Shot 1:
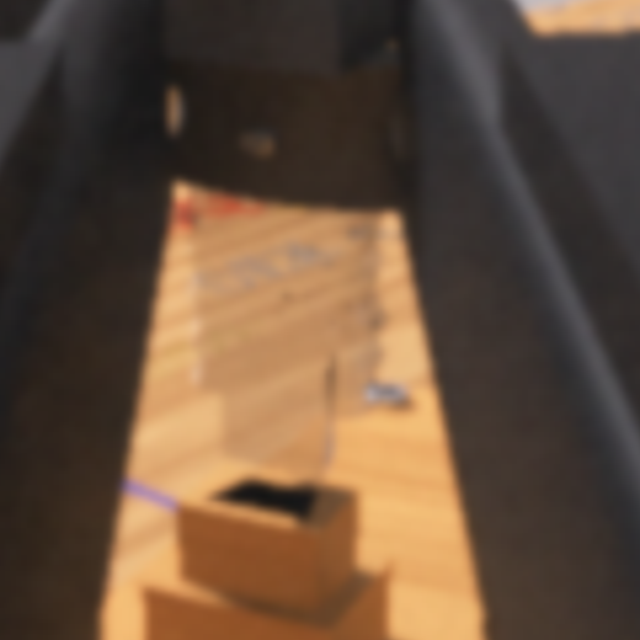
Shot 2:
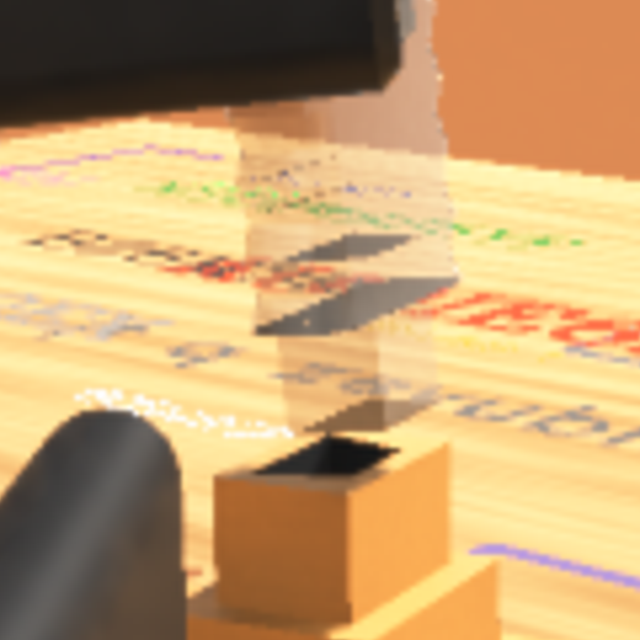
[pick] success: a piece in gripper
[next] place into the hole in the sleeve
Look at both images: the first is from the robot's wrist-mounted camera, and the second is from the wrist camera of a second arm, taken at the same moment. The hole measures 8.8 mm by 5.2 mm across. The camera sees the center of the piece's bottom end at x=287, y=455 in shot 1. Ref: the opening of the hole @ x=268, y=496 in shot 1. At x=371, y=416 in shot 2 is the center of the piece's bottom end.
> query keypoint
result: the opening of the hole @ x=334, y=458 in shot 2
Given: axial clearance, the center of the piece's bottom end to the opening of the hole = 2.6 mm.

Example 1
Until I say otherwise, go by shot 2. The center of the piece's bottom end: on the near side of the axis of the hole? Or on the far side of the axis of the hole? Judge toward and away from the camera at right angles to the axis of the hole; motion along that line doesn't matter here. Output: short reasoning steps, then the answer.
Shot 2: tip at x=371, y=416, hole at x=334, y=458
Shot 1: tip at x=287, y=455, hole at x=268, y=496
Let g be the gap along the axis, d the offset away from shot 2's camera, and s the offset to the right in shot 2
s ≈ 2.0 mm
In shot 2 it looks 2.1 mm out along the axis: 0.96 g + 0.26 d = 2.1
In shot 1 it looks 1.4 mm across the axis (right is positive): -1.0 d - 0.05 s = 1.4
Solving: g = 2.6 mm, d = -1.5 mm
So: Near side
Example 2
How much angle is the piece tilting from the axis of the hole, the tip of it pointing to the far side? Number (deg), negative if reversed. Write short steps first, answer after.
If it were straight, the piece would be seen about 76° from end-on
It's seen about 77° from end-on
Its back end leans 77 - 76 = 1° to the far side, so its tip points to the near side
So: -1
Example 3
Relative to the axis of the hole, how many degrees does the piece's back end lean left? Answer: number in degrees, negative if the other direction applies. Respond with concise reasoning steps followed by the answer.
Tip at x=371, y=416
10 mm back along its center line: x=351, y=225
If it were straight, that would be at x=369, y=225
The difference has a component of 18.2 px left
At about 19.66 px/mm, that's 18.2 / 19.66 = 0.9 mm
Its back end leans asin(0.9 / 10) = 5° that way, so its tip points right
So: +5
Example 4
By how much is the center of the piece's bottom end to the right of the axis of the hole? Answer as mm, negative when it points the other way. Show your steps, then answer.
Tip at x=371, y=416, hole at x=334, y=458
Gap along the axis ≈ 2.6 mm
Pushed straight in, it lands at x=372, y=465
Its miss has a component of 38.0 px right
Scale that way ≈ 19.22 px/mm
Offset = 38.0 / 19.22 = 2.0 mm
So: +2.0
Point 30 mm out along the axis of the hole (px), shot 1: x=270, y=114
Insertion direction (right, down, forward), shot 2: [0.01, 0.98, 0.19]
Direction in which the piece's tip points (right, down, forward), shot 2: [0.10, 0.98, 0.17]
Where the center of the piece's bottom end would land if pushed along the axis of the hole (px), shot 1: x=287, y=485
